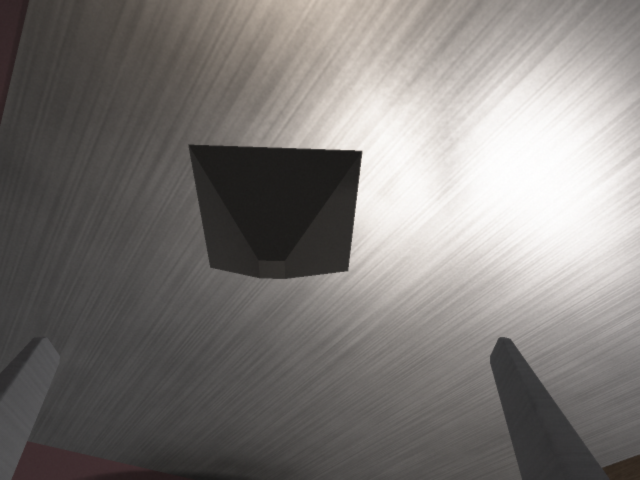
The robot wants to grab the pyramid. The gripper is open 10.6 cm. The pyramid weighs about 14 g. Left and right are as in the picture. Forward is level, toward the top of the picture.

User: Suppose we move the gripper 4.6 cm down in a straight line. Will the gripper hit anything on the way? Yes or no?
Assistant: Yes
